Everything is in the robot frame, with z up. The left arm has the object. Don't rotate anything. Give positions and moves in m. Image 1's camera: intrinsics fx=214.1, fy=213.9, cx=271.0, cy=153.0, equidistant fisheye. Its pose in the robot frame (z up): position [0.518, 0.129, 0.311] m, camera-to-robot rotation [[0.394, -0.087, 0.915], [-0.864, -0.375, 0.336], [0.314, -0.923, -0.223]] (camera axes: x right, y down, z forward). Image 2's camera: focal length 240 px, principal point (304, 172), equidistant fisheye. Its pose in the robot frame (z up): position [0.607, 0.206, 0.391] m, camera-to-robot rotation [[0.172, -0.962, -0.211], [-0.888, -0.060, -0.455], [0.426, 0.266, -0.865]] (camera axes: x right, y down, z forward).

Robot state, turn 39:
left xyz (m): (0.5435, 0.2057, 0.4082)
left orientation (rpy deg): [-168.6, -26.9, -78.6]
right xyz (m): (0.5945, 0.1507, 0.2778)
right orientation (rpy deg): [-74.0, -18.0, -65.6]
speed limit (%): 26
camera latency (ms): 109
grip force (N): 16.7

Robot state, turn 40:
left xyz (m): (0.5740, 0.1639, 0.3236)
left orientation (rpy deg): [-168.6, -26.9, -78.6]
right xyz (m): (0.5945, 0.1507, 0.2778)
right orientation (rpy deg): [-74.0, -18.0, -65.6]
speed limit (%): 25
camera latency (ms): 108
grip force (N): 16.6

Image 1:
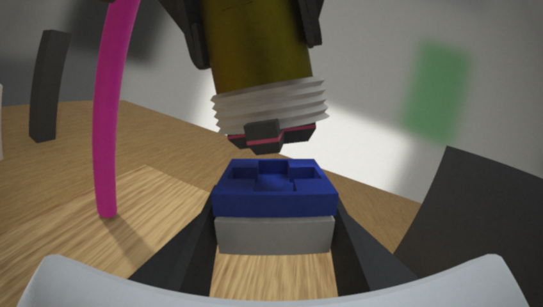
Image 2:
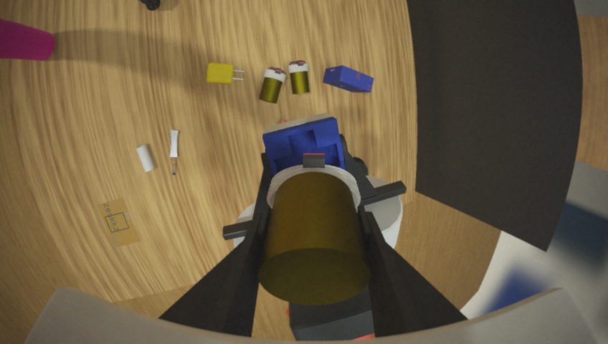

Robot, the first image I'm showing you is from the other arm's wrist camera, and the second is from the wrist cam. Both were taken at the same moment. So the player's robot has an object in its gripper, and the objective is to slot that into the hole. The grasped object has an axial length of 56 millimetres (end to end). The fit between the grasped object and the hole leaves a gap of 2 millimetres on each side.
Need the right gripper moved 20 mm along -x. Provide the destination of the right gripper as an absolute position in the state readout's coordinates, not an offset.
(0.5745, 0.1507, 0.2778)
